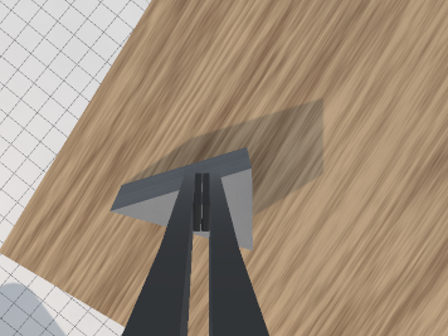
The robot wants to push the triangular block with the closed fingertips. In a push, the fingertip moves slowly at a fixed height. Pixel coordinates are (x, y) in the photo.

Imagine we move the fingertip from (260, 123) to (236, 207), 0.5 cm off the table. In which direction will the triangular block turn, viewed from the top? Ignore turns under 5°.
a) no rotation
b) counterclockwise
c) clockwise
c
